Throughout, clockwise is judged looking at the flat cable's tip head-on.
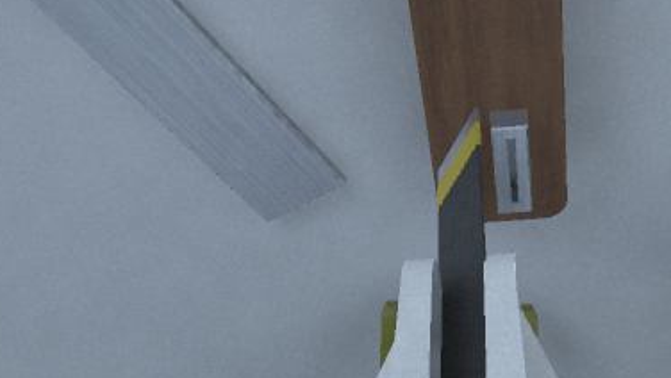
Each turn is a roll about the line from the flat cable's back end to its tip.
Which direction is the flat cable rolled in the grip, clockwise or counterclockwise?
counterclockwise

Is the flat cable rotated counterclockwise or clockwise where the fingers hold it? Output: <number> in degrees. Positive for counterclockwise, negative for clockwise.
+31
